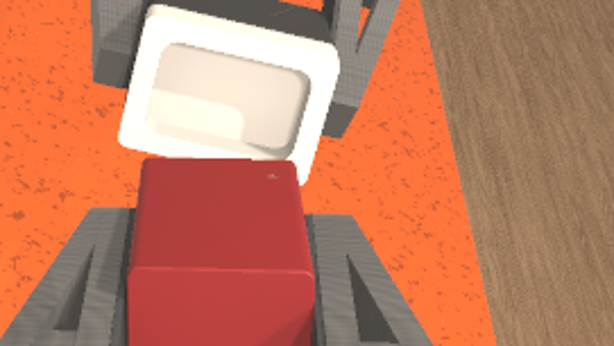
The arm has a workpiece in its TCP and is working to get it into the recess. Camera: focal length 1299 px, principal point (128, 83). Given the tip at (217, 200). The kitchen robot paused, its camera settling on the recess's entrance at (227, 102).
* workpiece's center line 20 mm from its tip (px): (219, 270)
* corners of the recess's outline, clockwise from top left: (164, 38), (316, 73), (289, 164), (141, 130)
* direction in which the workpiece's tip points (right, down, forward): [0.06, -0.33, 0.94]
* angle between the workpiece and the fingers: 5 degrees
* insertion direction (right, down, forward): [0.06, -0.33, 0.94]
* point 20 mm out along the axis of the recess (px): (229, 153)
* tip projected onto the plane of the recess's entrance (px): (216, 133)
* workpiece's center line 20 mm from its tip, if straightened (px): (219, 270)
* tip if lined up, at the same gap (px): (230, 165)
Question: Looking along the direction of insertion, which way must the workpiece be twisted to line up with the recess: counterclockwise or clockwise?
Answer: clockwise
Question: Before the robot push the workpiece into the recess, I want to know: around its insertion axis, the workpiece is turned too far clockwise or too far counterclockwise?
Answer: Too far counterclockwise
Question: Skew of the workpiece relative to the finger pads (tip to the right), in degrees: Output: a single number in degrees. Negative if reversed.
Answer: -1
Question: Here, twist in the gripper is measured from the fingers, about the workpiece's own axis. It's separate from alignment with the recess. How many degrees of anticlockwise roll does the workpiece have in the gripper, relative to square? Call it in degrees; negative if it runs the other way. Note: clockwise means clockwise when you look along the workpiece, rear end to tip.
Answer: 0
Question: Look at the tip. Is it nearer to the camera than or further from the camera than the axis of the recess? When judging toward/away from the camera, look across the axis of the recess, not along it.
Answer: further
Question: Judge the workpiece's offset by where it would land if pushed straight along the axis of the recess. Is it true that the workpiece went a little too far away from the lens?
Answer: Yes
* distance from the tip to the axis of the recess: 5.2 mm
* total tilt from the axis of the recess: 0 degrees
